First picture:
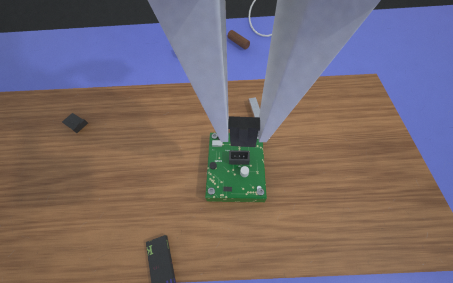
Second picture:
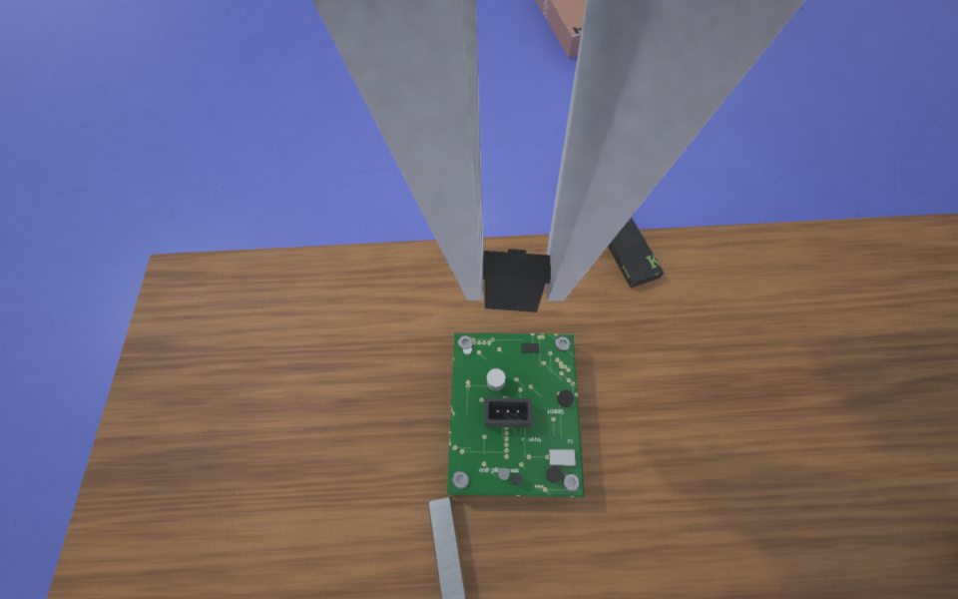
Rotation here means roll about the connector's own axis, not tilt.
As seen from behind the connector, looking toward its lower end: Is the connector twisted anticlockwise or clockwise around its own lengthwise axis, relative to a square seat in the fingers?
clockwise

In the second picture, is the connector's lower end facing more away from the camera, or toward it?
away

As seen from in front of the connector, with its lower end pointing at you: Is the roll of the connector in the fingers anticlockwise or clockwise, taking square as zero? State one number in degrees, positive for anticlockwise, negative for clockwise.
3.5
